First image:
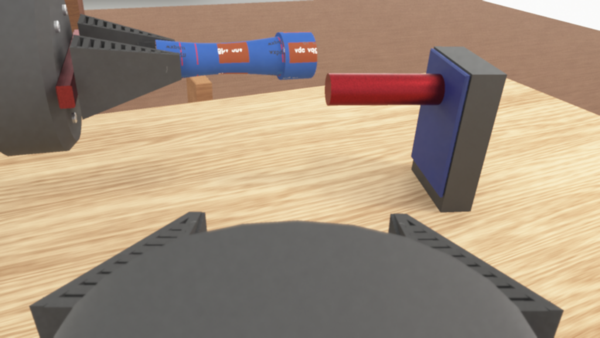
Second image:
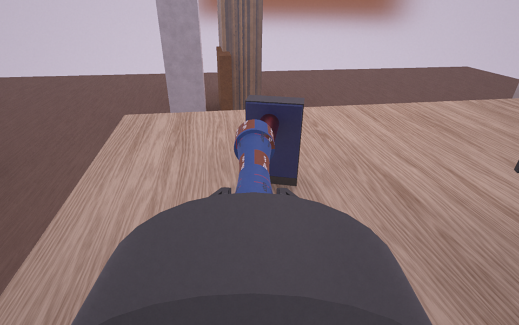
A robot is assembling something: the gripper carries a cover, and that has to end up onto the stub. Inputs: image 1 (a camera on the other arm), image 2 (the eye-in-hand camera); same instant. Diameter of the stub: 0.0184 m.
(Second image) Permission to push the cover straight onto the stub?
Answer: No. Swing the cover's tail end 9° left and 3° away from the camera, pivoting on its leading end. Shift the cover 6.8 mm right and 18.6 mm away from the camera. Then push it straight on.
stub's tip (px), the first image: [327, 89]
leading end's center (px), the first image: [309, 55]
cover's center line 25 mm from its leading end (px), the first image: [265, 56]
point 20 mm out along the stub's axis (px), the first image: [293, 89]
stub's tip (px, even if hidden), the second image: [257, 155]
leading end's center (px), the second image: [254, 137]
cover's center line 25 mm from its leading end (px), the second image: [254, 154]
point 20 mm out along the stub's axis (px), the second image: [252, 169]
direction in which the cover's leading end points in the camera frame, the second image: [0.00, -0.47, 0.88]
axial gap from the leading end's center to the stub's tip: 11.6 mm
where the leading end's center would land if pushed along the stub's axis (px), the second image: [257, 130]
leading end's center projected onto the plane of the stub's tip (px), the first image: [330, 55]
